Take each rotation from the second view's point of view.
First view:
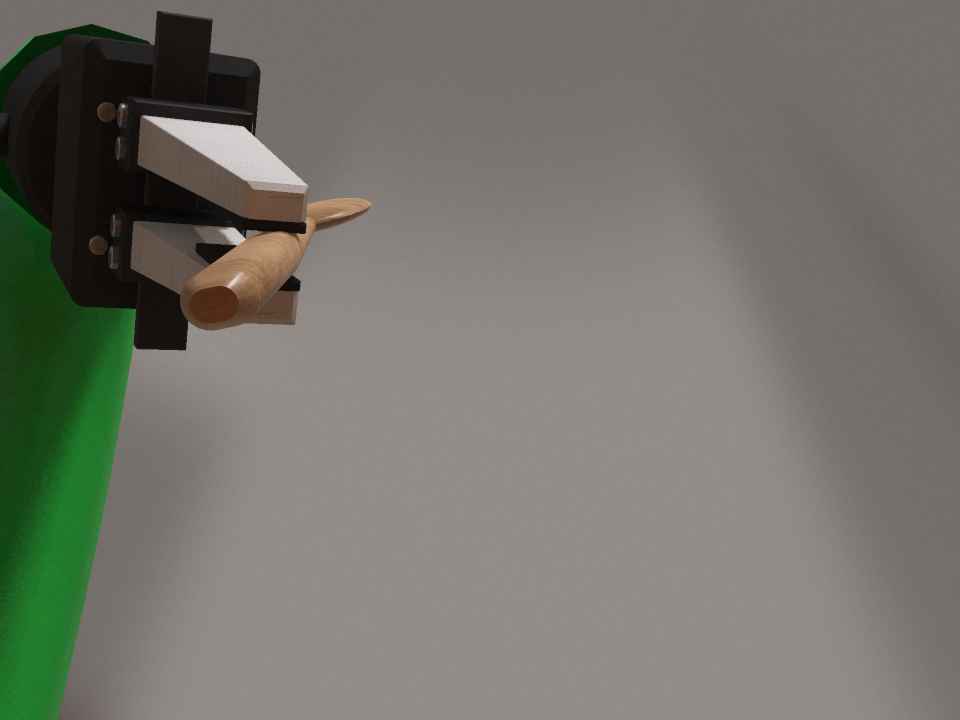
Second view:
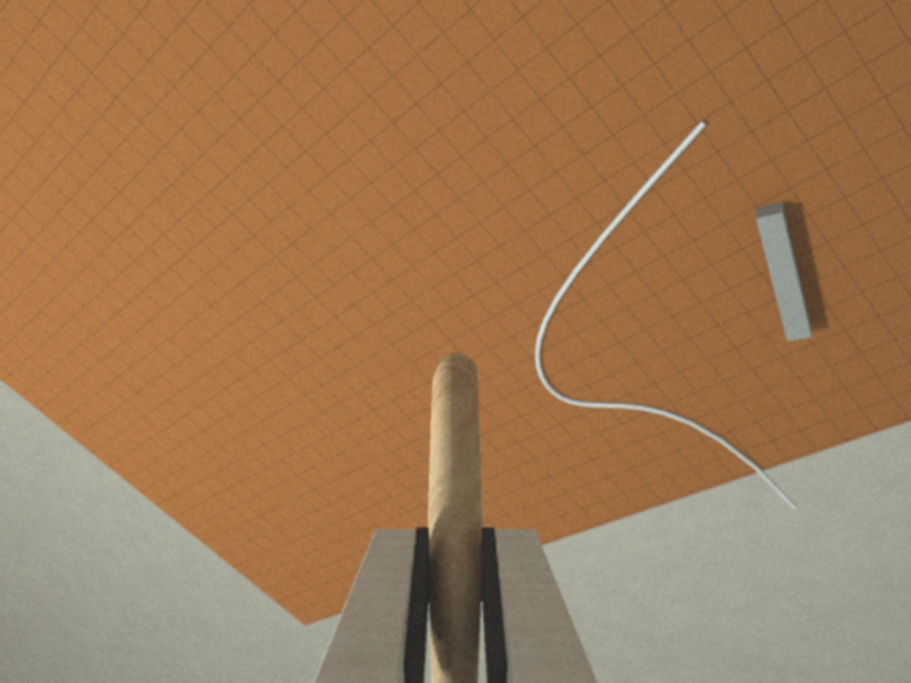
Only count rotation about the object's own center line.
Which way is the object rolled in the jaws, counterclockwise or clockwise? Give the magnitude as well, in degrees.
clockwise, 19°

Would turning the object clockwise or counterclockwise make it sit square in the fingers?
counterclockwise
